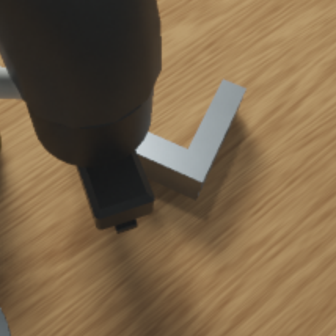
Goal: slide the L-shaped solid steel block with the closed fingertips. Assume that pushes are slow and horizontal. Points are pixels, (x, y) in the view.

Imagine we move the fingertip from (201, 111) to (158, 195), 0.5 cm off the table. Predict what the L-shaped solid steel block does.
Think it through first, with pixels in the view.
In the view, it goes mostly down.
The center of mass is at (183, 145). Projected to the push's height, it's at (181, 151).
The push's line passes through the center of mass.
Pushing down, through the center of mass, slides it with almost no turn.
Answer: It slides along with almost no turn.
